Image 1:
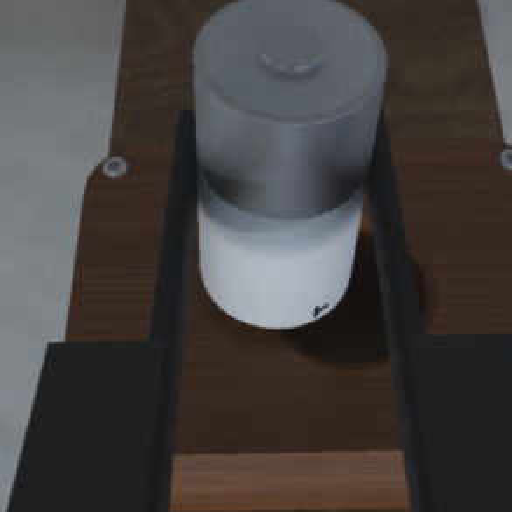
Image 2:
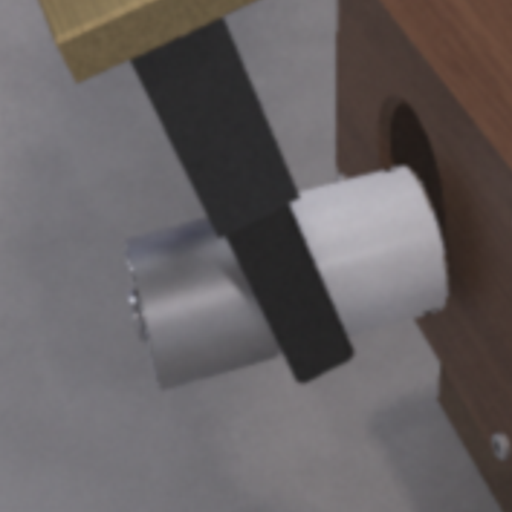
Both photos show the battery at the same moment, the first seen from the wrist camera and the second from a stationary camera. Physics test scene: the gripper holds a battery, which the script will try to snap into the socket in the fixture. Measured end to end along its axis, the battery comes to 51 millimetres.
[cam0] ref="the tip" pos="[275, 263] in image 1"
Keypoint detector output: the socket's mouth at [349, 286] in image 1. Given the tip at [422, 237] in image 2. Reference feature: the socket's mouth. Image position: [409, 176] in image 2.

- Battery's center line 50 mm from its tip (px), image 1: [290, 52]
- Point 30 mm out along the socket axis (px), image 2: [251, 215]
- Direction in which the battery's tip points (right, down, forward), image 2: [0.94, -0.22, 0.26]

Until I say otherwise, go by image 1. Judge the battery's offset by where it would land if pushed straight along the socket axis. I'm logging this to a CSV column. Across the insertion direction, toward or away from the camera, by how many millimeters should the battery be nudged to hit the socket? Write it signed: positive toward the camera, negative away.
2.5

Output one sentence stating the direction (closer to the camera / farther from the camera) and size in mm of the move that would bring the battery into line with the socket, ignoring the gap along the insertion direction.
Move it 2.5 mm closer to the camera.
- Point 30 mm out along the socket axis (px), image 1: [358, 189]
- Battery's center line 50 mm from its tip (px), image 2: [139, 314]
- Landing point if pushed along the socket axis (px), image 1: [275, 271]

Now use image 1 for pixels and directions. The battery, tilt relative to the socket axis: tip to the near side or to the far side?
Near side

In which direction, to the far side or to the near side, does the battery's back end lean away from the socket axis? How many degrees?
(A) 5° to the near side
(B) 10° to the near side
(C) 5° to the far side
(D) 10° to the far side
C
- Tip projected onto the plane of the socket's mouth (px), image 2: [437, 233]

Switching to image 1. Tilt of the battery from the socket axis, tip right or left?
Left

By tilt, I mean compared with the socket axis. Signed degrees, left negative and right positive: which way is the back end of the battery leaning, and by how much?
+3°

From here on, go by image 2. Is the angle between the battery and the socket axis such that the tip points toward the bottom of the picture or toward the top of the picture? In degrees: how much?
Up, 1°

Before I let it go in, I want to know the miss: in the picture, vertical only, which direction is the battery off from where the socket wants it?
Down
